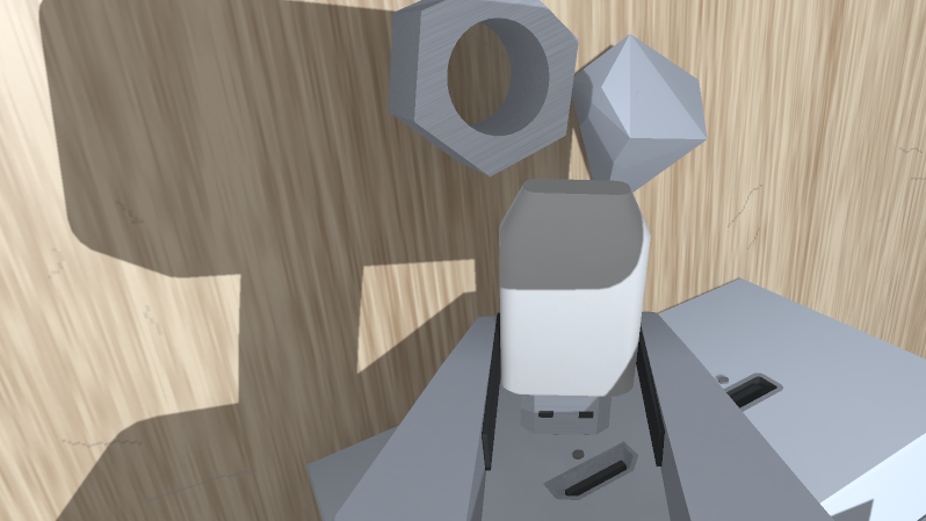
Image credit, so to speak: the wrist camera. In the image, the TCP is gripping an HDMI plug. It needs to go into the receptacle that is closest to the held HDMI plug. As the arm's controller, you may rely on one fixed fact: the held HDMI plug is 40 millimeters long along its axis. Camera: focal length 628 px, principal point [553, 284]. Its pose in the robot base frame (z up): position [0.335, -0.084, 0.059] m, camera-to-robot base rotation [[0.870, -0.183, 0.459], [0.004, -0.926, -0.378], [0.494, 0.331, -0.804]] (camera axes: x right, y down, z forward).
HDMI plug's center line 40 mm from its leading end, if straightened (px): [527, 186]

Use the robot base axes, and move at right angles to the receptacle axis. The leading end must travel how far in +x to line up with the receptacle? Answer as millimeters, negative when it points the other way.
3

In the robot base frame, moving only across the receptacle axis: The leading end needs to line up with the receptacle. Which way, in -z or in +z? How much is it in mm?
+z, 3 mm
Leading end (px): [564, 425]

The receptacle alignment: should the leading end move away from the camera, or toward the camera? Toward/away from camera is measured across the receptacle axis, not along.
Toward

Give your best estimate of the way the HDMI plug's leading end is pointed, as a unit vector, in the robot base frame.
[0.03, -0.99, -0.11]

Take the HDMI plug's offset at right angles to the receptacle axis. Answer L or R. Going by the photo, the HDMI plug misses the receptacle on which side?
L

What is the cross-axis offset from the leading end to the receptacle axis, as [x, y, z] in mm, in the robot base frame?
[2.6, 0.4, 3.4]

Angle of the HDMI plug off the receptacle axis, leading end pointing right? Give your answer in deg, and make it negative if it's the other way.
-9

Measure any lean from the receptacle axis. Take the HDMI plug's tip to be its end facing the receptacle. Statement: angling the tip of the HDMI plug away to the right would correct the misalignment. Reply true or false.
true

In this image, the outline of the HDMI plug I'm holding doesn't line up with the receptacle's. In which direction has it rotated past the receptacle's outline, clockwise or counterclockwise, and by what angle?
Clockwise, 30°.

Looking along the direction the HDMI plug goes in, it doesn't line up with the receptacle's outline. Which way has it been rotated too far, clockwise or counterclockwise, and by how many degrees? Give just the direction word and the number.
clockwise 30
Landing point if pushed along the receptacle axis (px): [571, 468]

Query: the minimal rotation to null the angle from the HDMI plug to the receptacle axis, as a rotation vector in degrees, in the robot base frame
[-7, -1, 7]
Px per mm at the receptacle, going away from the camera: 4.4

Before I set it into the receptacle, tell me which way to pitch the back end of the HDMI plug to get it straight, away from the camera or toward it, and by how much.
Away from the camera by 3°
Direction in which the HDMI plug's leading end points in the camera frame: [-0.03, 0.88, 0.48]
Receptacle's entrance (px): [595, 473]
